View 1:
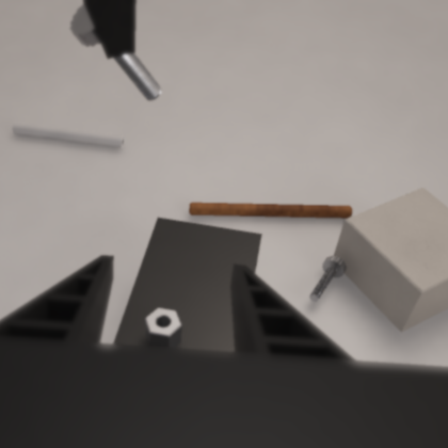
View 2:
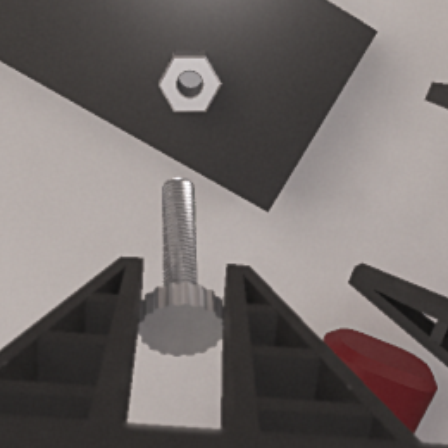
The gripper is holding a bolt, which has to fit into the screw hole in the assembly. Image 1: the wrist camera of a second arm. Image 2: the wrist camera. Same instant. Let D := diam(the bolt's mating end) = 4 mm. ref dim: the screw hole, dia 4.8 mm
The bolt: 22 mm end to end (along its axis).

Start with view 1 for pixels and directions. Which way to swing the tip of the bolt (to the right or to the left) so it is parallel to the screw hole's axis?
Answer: Left
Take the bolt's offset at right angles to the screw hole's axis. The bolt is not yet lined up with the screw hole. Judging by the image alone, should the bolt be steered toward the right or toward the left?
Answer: Toward the right
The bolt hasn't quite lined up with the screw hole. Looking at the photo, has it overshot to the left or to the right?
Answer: It has overshot to the left.
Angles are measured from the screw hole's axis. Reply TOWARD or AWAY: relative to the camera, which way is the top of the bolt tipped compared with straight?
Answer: TOWARD
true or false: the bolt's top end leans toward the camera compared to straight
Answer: true
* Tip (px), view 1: (153, 93)
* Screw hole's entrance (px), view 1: (163, 321)
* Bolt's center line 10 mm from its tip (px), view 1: (127, 60)
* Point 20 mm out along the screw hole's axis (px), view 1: (162, 279)
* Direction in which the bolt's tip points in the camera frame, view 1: [0.49, 0.38, 0.79]
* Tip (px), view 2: (178, 187)
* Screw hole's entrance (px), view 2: (189, 84)
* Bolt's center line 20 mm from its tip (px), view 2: (181, 317)
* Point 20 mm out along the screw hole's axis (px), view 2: (187, 100)
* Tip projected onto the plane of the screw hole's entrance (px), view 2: (189, 91)
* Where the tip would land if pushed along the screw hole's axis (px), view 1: (159, 321)
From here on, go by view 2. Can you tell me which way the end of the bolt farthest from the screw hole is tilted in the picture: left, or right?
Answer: Right
